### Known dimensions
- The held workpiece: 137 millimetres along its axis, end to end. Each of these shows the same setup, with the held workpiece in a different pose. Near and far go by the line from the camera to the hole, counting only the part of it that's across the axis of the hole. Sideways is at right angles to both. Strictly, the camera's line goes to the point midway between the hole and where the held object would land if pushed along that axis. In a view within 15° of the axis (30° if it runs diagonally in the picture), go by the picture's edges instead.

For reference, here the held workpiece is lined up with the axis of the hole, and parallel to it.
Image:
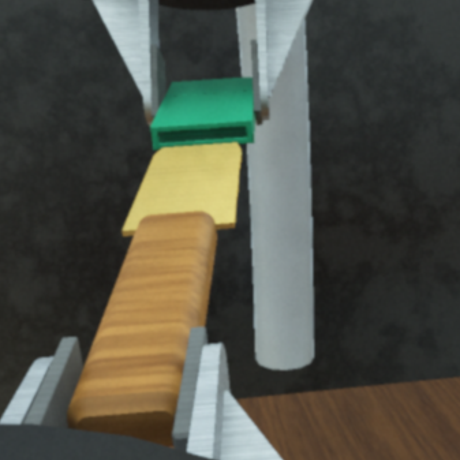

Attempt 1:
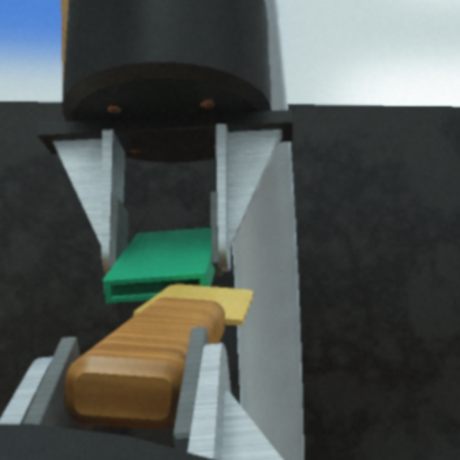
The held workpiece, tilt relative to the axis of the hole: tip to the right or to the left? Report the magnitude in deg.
right, 5°
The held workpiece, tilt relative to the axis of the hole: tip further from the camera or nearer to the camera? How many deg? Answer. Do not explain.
further, 10°
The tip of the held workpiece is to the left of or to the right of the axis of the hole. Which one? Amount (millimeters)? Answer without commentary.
right, 17.5 mm
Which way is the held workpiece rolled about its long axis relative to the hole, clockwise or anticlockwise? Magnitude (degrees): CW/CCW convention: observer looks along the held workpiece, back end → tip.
clockwise, 9°
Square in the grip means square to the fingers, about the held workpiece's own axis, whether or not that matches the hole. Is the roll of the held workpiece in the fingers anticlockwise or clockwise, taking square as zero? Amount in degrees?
clockwise, 9°
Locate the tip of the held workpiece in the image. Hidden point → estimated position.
(213, 288)
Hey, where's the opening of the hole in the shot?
(155, 288)
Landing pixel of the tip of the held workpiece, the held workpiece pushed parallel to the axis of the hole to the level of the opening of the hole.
(213, 287)

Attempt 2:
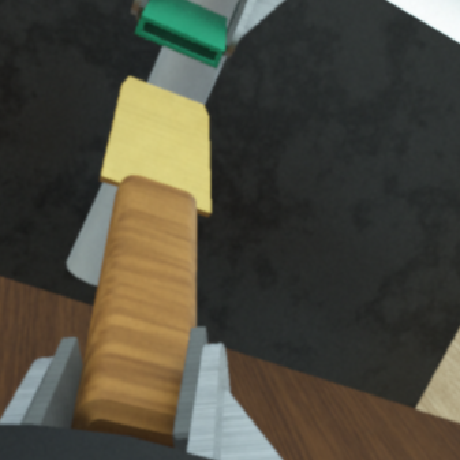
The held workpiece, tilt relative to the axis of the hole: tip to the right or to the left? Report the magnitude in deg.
left, 2°
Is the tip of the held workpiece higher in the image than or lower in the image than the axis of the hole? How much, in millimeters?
lower, 0.4 mm
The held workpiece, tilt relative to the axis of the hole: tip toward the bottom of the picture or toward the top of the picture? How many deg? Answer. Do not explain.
up, 6°
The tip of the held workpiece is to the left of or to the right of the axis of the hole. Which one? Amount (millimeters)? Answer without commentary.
right, 0.3 mm
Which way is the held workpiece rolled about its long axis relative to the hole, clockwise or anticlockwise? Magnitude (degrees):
0°
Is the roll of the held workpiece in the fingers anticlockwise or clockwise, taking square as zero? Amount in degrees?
clockwise, 29°
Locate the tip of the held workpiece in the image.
(166, 91)
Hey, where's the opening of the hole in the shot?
(180, 42)
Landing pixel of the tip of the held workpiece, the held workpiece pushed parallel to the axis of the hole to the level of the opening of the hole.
(181, 43)

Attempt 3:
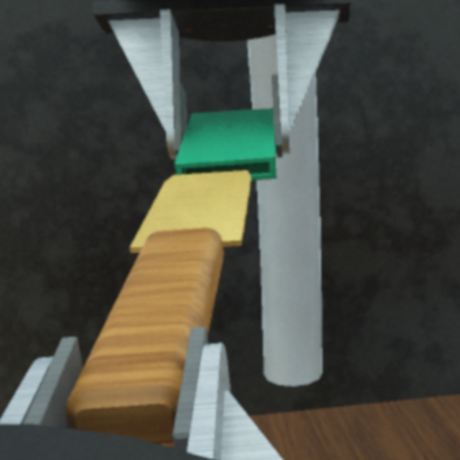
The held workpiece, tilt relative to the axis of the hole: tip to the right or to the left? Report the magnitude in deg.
right, 2°
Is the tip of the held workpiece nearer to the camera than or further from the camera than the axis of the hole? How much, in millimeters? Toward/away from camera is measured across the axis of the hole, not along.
nearer, 2.1 mm
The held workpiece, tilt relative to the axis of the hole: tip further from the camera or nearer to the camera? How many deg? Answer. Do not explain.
further, 4°
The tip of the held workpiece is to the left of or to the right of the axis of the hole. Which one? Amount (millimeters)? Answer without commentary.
left, 4.8 mm
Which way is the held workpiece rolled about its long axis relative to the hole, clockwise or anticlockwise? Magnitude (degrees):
0°
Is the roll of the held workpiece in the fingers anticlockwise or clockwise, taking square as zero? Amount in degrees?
0°
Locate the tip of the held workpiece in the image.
(210, 174)
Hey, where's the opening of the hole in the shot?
(226, 171)
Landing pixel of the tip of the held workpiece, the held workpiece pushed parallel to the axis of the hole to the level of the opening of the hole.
(212, 162)

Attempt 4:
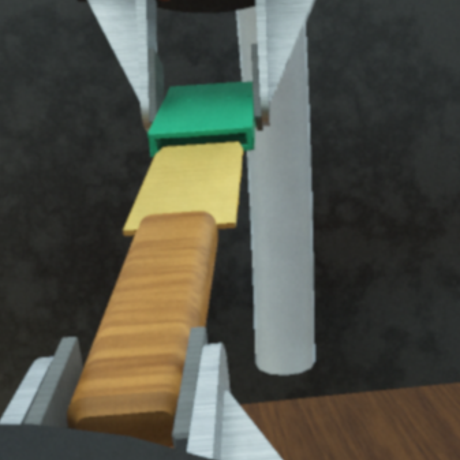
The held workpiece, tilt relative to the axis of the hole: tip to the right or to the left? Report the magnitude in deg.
0°
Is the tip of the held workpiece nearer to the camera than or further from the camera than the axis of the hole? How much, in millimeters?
nearer, 0.3 mm
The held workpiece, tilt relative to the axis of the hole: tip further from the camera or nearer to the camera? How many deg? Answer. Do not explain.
0°
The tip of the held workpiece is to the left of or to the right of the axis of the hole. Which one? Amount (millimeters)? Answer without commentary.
right, 0.2 mm
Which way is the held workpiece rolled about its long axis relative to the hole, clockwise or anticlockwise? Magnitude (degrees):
0°
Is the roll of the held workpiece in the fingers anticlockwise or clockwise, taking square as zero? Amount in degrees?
0°
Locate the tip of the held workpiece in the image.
(201, 145)
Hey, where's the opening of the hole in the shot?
(201, 142)
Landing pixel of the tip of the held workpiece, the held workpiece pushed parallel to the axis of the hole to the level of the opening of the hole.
(202, 141)

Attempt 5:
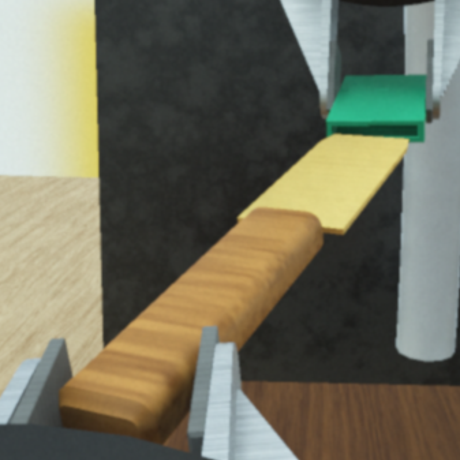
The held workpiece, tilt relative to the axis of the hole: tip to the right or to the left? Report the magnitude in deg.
right, 12°
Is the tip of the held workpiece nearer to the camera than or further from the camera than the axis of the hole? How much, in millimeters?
nearer, 6.9 mm
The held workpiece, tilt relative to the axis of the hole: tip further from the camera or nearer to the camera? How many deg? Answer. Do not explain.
nearer, 4°
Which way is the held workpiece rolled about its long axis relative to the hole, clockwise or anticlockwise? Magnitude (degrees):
0°
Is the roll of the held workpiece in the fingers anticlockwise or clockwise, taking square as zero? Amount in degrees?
0°
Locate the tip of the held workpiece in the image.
(371, 137)
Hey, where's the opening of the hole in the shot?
(375, 131)
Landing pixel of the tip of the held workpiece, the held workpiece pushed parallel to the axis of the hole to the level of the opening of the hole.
(377, 111)
